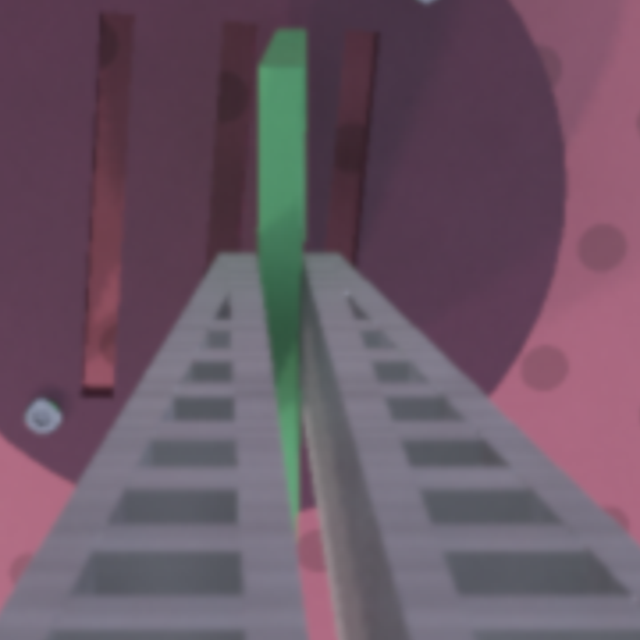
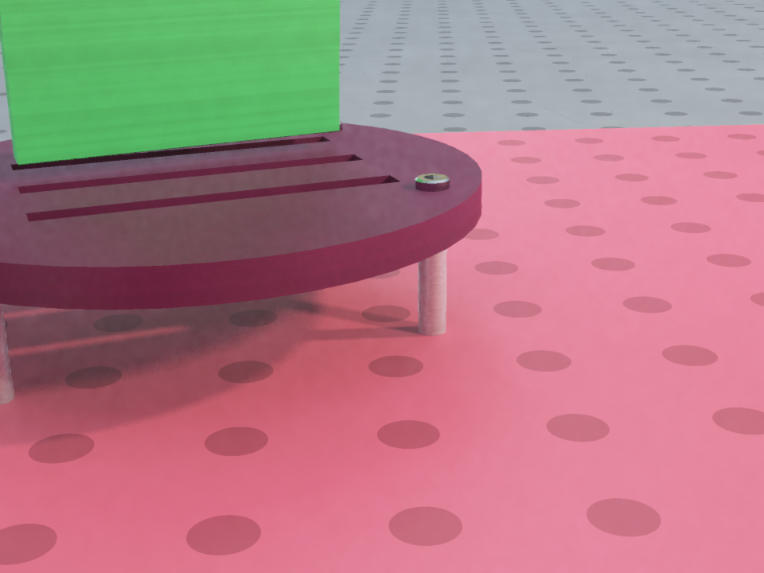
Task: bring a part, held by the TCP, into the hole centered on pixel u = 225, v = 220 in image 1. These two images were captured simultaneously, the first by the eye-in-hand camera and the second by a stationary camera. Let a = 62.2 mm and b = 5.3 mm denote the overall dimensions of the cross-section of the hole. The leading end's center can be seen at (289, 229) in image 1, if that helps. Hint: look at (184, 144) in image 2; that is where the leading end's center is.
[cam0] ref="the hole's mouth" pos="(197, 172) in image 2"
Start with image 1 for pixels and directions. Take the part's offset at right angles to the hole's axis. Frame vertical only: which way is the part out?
Toward the bottom
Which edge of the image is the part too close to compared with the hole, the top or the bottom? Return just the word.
bottom
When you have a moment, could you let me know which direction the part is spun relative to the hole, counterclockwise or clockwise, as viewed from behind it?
Counterclockwise
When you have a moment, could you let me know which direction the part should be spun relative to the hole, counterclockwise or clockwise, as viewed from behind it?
Clockwise
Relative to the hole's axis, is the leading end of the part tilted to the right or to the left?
Right
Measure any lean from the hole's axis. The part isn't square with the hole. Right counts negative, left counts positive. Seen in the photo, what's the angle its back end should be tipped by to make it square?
-5°
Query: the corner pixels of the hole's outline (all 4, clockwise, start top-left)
(223, 20), (257, 23), (227, 406), (195, 404)
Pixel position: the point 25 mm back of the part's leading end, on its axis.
(285, 266)
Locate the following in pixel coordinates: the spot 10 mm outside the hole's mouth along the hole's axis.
(226, 233)
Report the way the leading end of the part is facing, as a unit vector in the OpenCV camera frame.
[0.08, -0.22, 0.97]
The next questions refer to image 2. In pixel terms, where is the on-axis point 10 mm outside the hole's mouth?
(193, 117)
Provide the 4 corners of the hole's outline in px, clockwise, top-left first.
(17, 186), (353, 154), (363, 159), (19, 193)
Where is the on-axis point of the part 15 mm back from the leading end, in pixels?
(180, 64)
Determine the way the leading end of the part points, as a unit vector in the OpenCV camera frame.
[-0.02, 0.92, 0.40]
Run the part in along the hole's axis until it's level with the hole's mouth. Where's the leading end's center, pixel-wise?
(186, 161)
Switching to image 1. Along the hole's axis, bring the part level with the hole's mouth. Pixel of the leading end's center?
(287, 224)
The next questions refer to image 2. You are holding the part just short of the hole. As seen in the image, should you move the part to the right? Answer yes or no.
Yes
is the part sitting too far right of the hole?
no
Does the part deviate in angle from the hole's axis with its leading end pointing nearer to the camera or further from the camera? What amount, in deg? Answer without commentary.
4° further
